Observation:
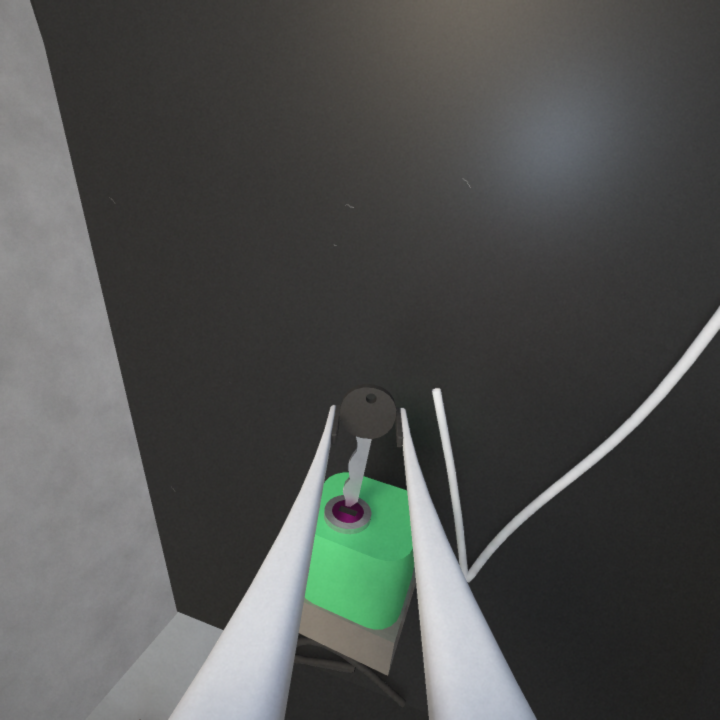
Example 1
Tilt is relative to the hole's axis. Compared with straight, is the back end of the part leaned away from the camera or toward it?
Away from the camera
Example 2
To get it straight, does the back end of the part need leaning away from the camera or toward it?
Toward the camera
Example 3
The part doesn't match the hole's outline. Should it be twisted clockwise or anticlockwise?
clockwise
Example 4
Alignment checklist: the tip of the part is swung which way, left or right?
left
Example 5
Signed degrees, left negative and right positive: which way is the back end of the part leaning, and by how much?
+5°
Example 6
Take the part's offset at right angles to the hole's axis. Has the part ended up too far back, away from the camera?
Yes
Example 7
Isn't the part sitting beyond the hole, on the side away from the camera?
Yes
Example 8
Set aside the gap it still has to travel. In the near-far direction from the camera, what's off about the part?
It's too far from the camera.
